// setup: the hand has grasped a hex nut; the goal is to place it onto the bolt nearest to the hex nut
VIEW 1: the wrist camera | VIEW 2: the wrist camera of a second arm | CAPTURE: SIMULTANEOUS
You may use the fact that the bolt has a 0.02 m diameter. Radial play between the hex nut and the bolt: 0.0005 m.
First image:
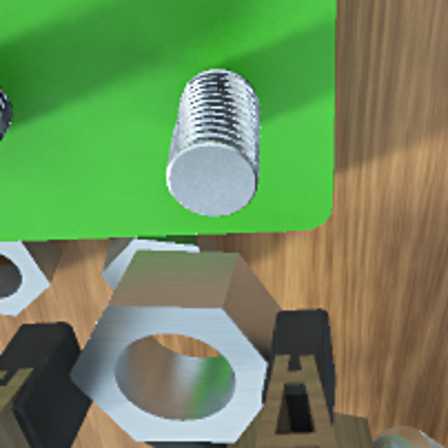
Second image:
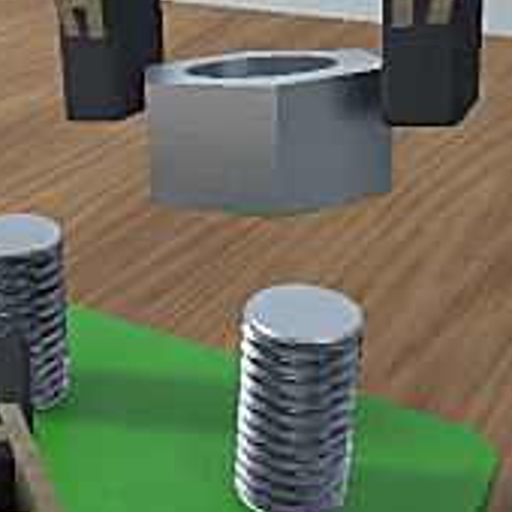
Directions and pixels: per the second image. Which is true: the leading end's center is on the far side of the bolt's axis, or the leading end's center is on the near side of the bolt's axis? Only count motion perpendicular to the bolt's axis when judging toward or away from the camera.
near side

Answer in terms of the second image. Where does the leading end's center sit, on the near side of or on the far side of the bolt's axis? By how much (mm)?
12 mm to the near side

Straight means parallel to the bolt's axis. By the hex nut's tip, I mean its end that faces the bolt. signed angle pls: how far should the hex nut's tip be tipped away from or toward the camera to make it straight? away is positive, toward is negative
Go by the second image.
+8°

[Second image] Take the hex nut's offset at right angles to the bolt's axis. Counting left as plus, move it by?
-8 mm

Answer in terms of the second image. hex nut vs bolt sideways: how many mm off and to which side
8 mm, left

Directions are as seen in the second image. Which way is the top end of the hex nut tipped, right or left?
It's tipped left.

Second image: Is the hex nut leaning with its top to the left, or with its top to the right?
Top to the left
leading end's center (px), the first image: (196, 318)
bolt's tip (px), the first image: (212, 182)
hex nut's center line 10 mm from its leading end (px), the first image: (185, 352)
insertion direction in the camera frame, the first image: [-0.15, -0.62, 0.77]
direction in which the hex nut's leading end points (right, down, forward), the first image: [-0.04, -0.53, 0.84]
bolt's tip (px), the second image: (304, 310)
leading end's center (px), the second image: (262, 184)
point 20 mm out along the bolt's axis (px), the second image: (313, 200)
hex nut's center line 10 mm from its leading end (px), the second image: (260, 115)
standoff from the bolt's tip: 27 mm
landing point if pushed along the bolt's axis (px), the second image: (252, 344)
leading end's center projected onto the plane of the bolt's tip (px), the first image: (206, 234)

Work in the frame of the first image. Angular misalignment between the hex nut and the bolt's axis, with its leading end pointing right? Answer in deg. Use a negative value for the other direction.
8

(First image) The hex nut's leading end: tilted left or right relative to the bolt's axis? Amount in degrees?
8° right
